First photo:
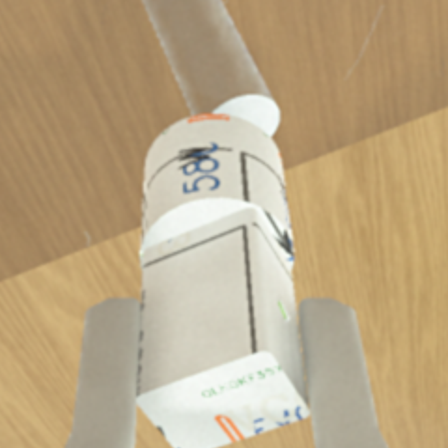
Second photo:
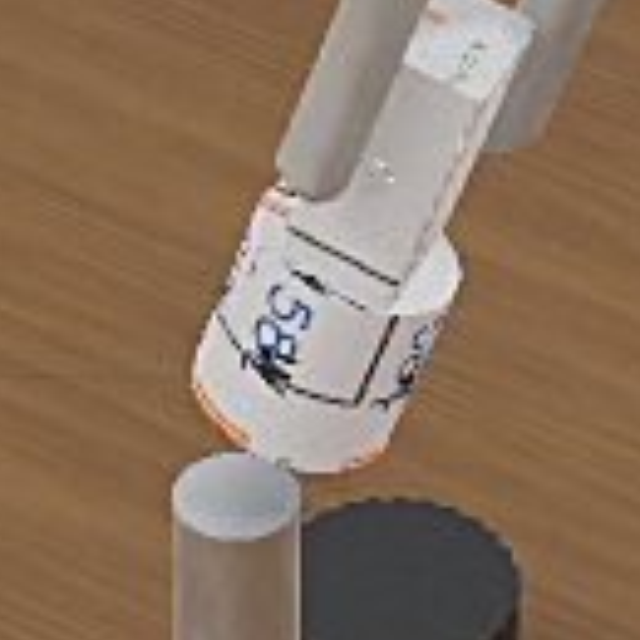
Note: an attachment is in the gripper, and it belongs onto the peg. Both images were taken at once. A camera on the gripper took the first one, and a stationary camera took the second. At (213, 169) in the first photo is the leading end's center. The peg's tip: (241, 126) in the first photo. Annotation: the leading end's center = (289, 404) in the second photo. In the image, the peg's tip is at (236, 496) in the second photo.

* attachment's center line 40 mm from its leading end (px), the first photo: (222, 397)
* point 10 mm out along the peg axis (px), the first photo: (264, 175)
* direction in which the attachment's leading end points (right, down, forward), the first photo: [0.00, -0.59, 0.80]
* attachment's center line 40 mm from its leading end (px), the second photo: (446, 43)
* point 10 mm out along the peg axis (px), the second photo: (235, 410)
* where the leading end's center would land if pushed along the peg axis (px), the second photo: (289, 463)
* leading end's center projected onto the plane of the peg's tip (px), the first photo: (198, 135)
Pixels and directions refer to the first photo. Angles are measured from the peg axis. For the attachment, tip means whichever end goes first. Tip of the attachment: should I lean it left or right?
Left.
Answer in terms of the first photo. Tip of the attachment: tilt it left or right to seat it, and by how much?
Left by 12°
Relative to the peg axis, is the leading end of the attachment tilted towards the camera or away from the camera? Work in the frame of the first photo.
away
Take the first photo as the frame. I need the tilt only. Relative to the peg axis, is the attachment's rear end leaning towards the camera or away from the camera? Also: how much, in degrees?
towards, 16°
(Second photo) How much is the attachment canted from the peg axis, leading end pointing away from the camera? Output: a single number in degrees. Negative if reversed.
-3
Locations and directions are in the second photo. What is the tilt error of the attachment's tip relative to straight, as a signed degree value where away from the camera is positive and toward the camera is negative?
-3°
